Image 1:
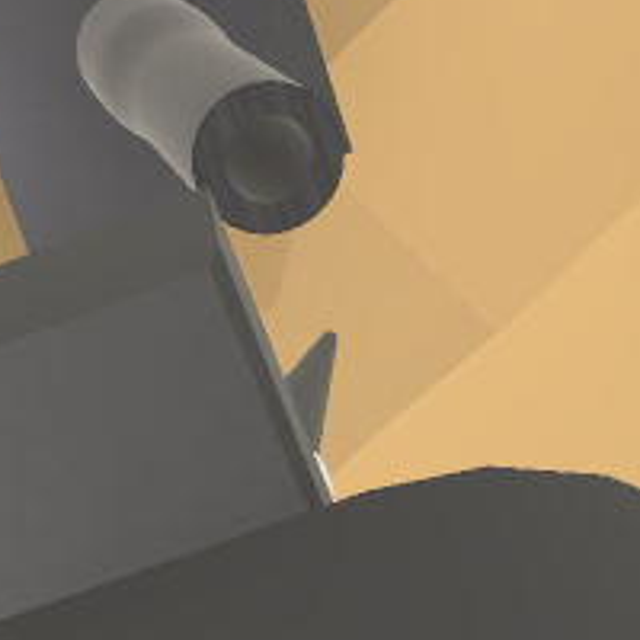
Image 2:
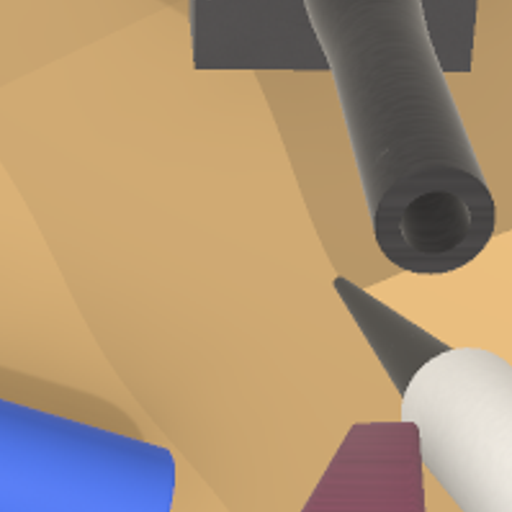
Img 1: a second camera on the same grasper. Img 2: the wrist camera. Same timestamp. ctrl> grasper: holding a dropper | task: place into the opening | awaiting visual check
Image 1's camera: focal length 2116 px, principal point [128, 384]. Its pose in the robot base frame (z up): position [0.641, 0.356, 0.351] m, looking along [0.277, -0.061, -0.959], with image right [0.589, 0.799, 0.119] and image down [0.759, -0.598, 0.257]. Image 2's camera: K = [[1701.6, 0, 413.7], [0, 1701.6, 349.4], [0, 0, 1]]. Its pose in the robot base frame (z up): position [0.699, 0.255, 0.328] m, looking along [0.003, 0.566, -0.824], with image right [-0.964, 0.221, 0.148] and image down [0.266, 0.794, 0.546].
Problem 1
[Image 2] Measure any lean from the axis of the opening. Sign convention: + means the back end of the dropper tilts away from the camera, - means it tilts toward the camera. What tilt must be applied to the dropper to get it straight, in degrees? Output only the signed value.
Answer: +15
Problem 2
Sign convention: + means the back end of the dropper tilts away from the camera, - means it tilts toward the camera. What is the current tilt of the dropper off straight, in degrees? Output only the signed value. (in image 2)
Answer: -15
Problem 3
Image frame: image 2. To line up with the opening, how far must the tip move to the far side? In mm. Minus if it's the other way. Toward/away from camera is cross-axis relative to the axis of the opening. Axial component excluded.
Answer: 6.6
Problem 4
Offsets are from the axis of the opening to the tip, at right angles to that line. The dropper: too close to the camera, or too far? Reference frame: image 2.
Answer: Too close
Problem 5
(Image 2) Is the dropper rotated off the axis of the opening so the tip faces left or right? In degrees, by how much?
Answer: left, 11°
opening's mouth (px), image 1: [269, 158]
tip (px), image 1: [329, 339]
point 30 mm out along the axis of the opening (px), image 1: [329, 210]
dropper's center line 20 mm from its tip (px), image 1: [304, 391]
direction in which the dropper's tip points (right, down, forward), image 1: [0.20, -0.25, 0.95]
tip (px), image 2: [340, 283]
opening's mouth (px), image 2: [435, 222]
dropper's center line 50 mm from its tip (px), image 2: [460, 406]
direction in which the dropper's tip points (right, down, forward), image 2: [-0.26, -0.27, 0.93]
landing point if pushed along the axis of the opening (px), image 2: [323, 208]
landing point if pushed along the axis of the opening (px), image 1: [291, 297]
